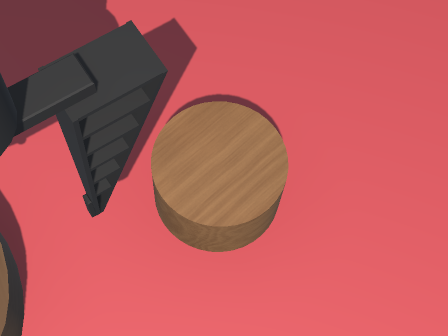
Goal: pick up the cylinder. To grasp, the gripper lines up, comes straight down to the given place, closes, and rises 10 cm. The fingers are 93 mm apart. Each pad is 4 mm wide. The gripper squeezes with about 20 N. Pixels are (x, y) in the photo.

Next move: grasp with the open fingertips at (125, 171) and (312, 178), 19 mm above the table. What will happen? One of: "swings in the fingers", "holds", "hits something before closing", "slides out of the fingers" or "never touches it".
holds
